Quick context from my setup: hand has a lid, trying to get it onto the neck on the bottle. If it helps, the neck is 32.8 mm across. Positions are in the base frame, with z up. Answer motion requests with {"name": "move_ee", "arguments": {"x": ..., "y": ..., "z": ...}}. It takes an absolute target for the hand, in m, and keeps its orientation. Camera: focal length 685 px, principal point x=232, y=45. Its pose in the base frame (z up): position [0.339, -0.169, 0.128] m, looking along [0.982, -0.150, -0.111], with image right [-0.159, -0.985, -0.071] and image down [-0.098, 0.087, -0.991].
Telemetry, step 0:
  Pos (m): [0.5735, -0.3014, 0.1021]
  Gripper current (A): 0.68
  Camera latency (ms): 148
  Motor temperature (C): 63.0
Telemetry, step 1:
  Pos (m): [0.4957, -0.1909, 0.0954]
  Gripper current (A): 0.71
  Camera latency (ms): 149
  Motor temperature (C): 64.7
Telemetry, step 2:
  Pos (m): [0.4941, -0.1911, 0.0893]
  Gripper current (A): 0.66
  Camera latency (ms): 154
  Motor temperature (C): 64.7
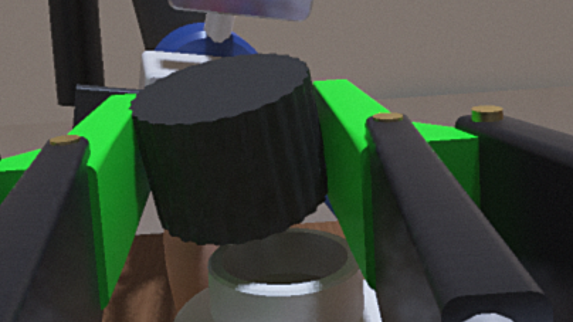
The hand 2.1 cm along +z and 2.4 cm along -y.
{"name": "move_ee", "arguments": {"x": 0.4941, "y": -0.2151, "z": 0.1103}}

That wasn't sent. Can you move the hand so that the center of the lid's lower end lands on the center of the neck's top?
{"name": "move_ee", "arguments": {"x": 0.4869, "y": -0.1976, "z": 0.0774}}

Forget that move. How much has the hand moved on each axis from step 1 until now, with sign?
[-0.0016, -0.0002, -0.0061]

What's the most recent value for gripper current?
0.66 A
